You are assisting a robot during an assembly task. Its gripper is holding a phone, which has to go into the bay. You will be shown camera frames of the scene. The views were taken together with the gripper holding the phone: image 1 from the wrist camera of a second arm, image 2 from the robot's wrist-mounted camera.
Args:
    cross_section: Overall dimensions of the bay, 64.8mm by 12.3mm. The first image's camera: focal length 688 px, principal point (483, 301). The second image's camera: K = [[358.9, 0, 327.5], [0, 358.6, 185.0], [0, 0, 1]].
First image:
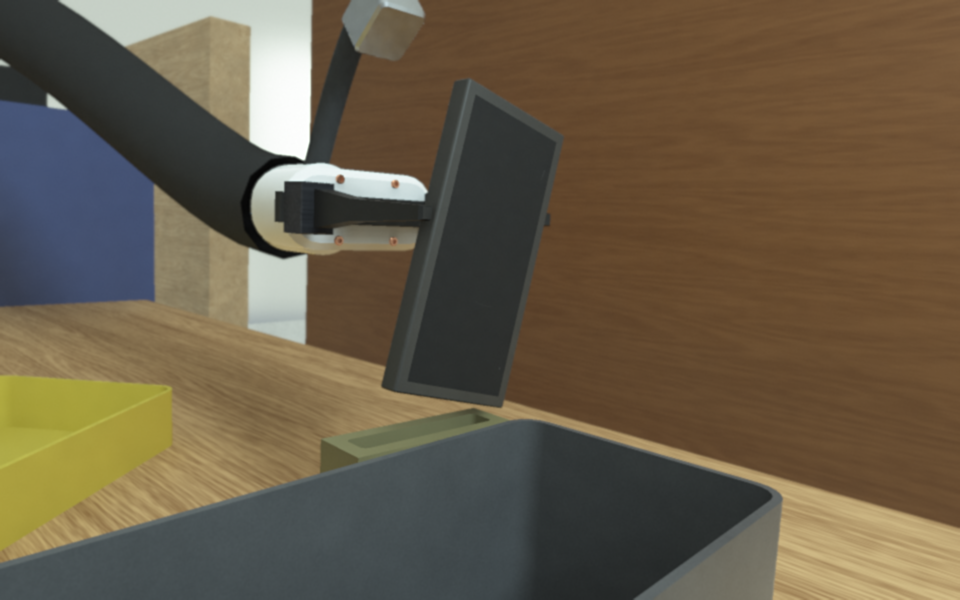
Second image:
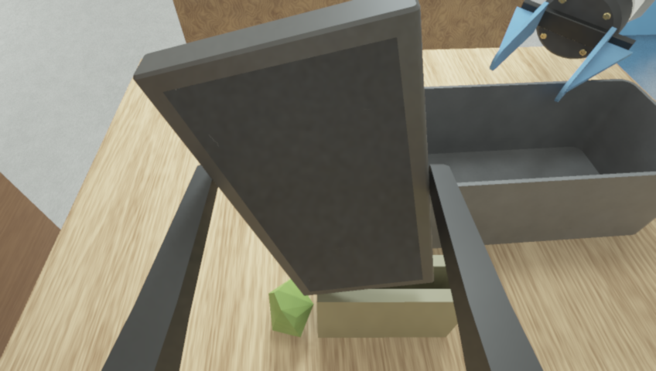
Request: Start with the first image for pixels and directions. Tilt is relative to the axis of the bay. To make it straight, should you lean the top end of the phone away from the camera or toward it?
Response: toward
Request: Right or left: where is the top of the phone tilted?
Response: right
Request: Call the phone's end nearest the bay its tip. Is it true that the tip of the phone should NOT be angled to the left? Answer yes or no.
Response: yes
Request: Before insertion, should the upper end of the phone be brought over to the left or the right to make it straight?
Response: left
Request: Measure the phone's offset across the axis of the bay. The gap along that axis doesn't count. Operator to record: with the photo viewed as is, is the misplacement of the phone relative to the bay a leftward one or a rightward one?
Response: Rightward
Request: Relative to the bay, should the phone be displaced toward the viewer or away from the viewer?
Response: Toward the viewer
